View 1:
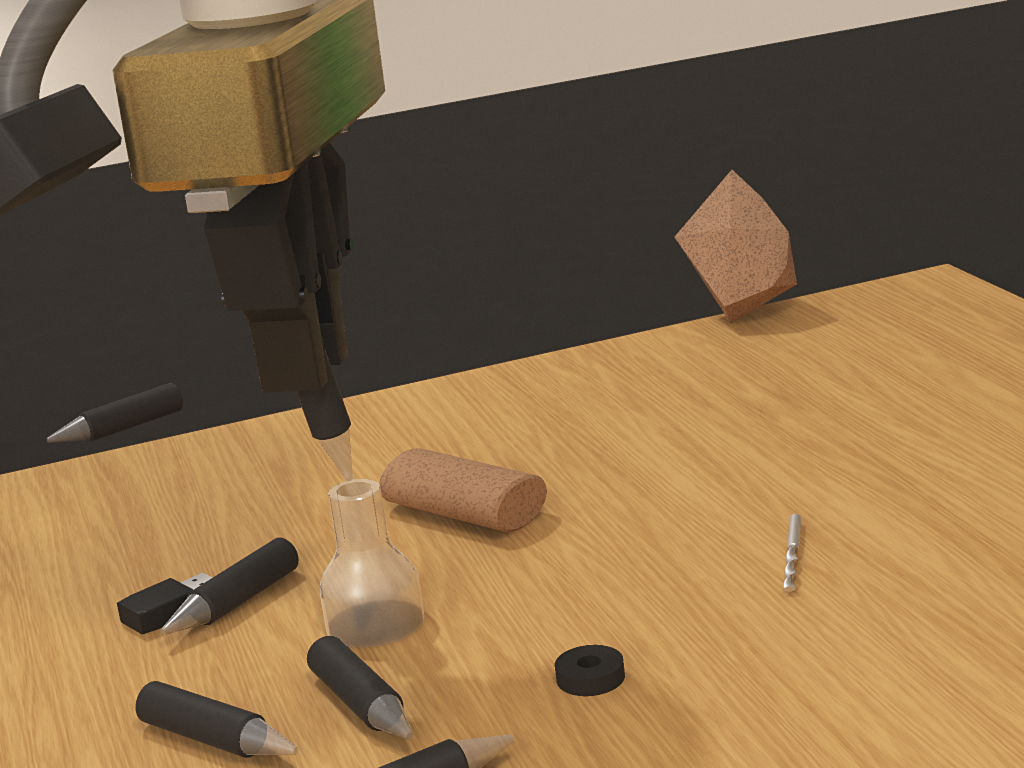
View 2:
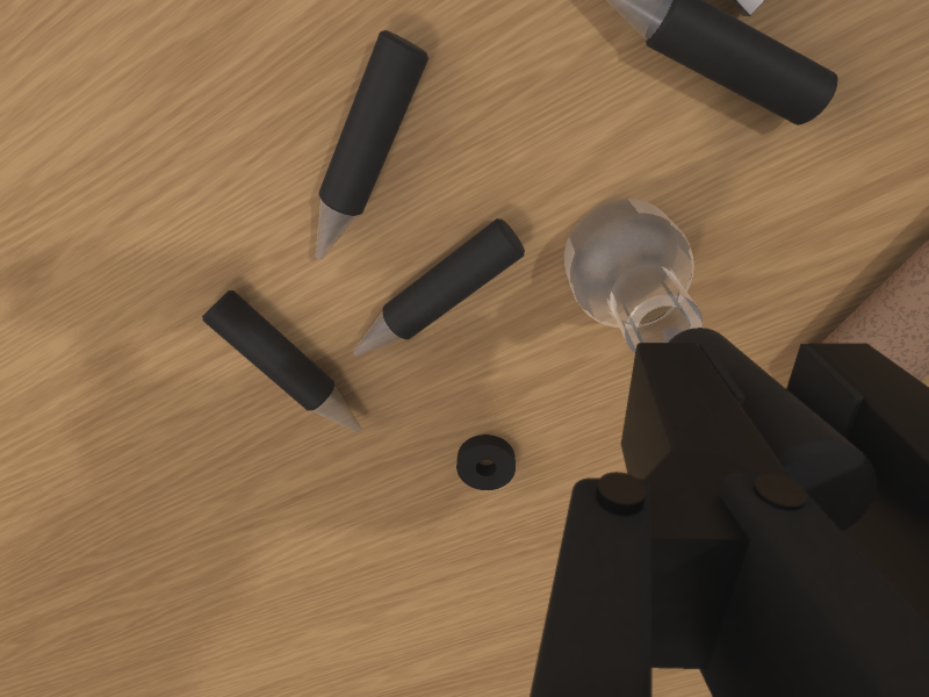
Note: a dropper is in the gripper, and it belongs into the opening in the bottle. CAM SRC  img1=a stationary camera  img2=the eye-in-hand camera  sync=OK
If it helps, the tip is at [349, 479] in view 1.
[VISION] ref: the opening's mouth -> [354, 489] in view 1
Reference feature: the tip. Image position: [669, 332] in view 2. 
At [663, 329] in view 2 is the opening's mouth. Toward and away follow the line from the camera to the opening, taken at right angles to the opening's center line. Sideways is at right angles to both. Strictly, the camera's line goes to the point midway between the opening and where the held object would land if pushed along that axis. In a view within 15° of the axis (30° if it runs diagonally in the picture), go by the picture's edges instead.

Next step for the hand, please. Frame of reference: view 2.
Swing the dropper's back end 4 deg left and 9 deg to the far side, pivoting on its tip. Shift the dropper 0.1 cm left and 0.1 cm to the far side. Then push it straight in.
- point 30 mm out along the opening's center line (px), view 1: [341, 408]
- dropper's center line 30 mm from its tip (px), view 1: [321, 401]
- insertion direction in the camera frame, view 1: [0.11, 0.93, 0.35]
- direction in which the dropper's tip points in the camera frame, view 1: [0.29, 0.90, 0.33]
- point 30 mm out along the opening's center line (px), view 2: [705, 401]
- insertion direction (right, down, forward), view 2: [0.06, -0.48, 0.87]
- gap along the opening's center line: 0.3 cm
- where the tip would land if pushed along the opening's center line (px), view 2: [665, 325]
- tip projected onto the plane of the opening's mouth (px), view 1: [351, 489]

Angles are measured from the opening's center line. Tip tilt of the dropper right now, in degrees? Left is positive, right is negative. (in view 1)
-10°
